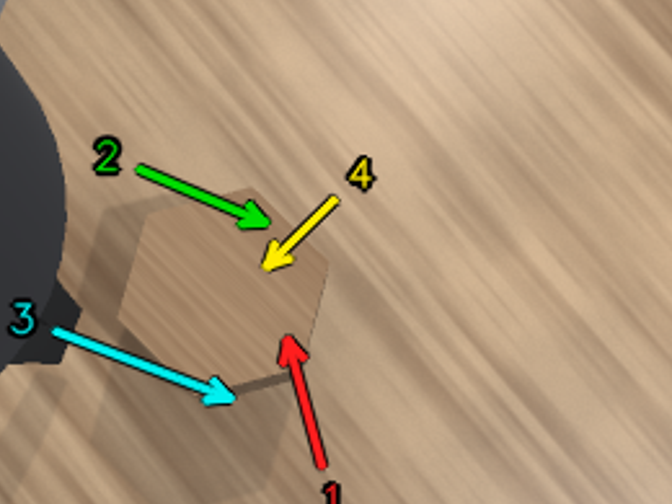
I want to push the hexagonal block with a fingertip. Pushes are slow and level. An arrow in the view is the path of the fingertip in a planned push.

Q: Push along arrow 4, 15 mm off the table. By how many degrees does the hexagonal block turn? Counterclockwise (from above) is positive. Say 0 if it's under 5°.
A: 0
